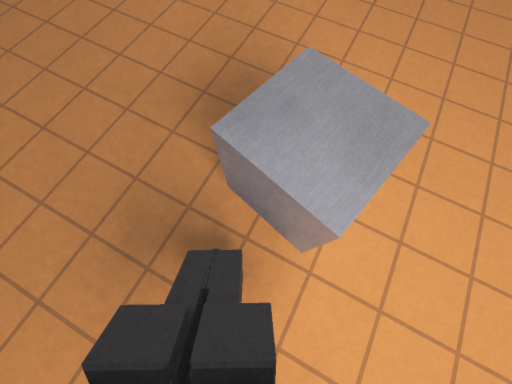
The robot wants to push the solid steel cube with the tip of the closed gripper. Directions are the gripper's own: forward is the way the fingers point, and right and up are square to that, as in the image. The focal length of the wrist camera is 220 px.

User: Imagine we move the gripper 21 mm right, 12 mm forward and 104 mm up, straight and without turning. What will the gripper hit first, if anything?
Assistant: The solid steel cube

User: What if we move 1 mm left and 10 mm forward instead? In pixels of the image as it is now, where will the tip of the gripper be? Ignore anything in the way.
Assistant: (217, 250)

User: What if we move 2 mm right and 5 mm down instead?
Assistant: (221, 270)
